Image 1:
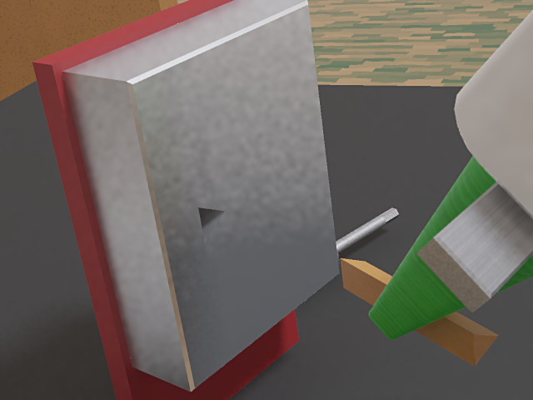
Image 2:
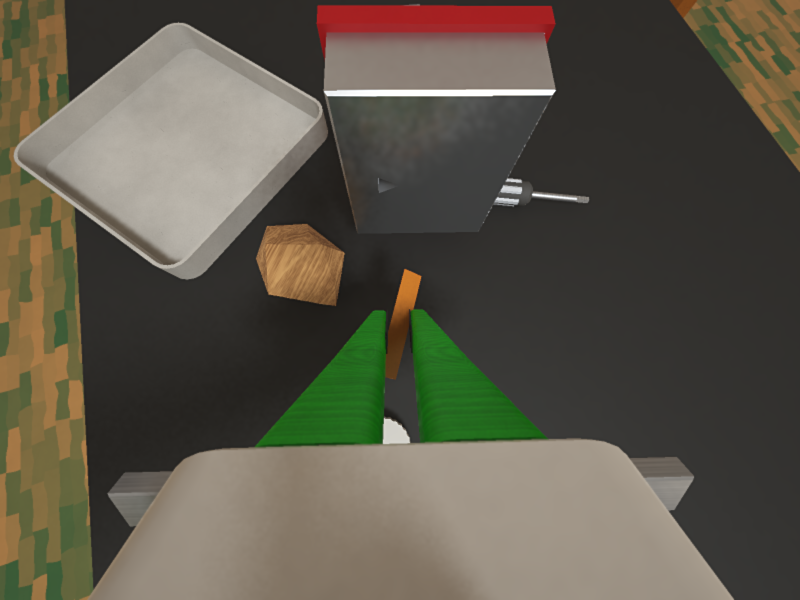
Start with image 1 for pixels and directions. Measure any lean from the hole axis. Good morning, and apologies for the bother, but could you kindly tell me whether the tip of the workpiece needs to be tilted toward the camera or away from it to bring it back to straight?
Toward

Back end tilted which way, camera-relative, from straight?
Toward the camera.

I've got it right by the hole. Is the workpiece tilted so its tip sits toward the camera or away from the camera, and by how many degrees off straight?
Tip away from the camera, 12°

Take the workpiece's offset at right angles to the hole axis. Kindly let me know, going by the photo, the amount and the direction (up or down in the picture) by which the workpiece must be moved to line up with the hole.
Up, 2.9 mm

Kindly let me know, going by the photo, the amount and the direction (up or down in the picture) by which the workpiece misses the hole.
Down, 2.9 mm

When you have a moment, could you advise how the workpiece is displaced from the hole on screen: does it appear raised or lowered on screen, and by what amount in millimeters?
Lowered, 2.9 mm

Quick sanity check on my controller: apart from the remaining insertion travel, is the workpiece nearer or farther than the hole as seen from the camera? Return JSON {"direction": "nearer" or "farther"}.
{"direction": "farther"}

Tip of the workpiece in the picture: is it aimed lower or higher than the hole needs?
higher

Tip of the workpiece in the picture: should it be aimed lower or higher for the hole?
lower
